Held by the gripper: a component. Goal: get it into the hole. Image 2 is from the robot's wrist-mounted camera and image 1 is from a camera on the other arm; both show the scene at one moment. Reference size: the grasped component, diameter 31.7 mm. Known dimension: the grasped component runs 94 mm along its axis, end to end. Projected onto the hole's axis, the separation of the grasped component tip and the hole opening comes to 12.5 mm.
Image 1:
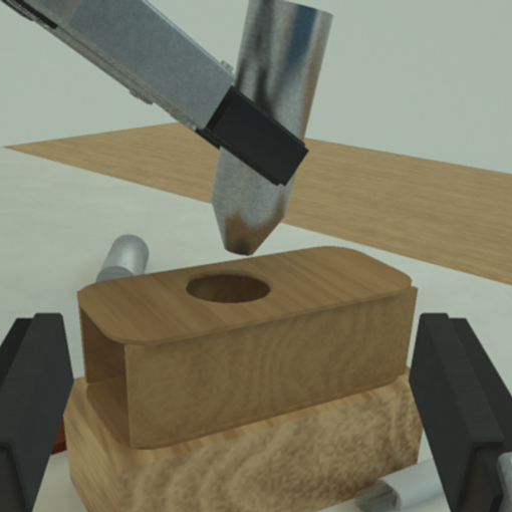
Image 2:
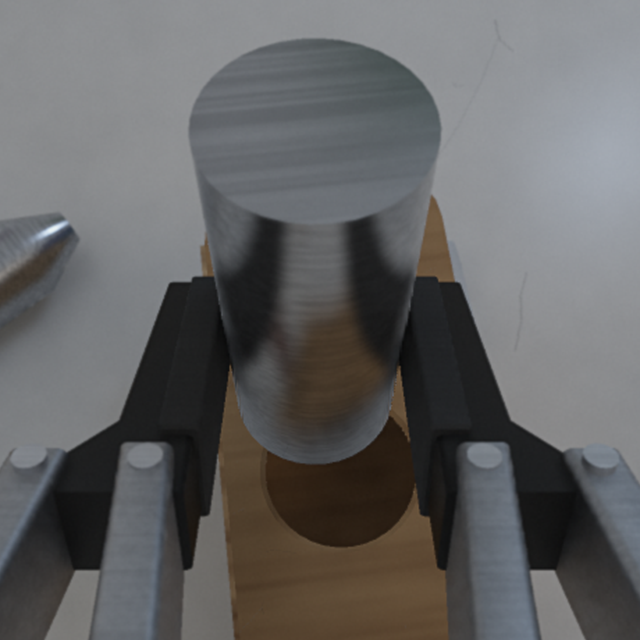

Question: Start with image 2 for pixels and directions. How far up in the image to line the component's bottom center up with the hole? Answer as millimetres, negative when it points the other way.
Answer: -7
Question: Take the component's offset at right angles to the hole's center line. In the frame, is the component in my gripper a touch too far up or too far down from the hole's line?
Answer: up
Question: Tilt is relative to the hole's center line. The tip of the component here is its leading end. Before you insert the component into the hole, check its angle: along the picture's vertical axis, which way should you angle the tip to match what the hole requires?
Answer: Up
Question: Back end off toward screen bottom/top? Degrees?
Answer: Toward screen top, 11°
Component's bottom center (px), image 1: (238, 250)
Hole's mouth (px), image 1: (228, 285)
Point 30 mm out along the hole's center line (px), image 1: (229, 215)
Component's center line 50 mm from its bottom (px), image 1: (265, 128)
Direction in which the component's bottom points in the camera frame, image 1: [-0.21, 0.89, 0.39]
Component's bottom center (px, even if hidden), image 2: (314, 429)
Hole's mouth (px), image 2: (340, 469)
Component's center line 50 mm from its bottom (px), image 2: (314, 310)
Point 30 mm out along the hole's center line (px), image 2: (344, 443)
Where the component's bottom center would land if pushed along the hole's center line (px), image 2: (315, 440)
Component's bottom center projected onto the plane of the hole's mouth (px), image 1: (237, 278)
